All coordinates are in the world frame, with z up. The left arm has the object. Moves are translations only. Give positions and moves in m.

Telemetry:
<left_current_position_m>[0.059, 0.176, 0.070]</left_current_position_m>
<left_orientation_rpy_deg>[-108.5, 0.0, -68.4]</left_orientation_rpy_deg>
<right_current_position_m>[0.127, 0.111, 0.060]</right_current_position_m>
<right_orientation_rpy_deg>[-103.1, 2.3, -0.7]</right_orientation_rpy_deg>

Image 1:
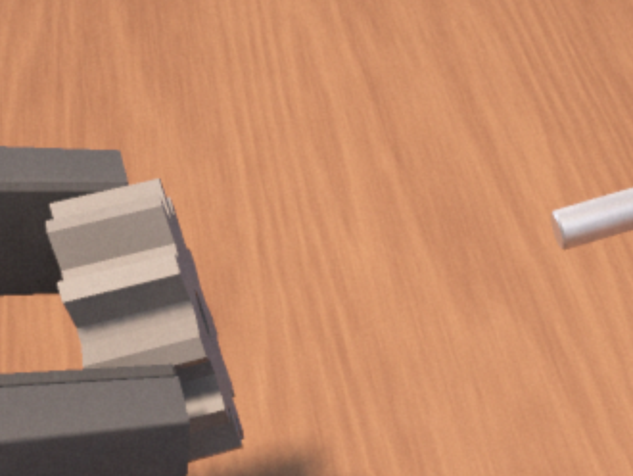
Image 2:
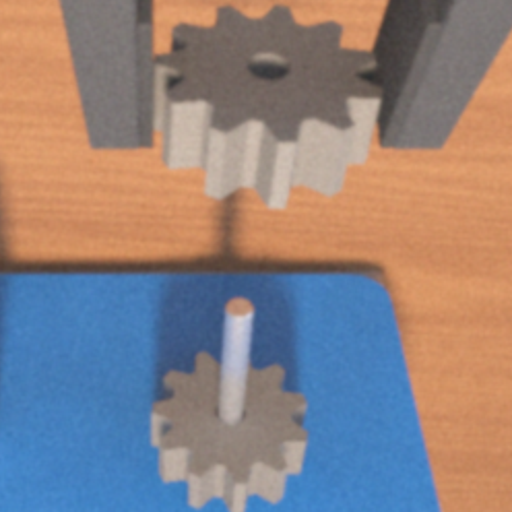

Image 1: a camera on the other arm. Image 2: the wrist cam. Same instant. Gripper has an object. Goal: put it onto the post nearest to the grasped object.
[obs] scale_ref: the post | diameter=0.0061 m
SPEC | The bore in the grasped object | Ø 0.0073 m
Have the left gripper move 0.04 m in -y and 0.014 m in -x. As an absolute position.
[0.045, 0.136, 0.070]
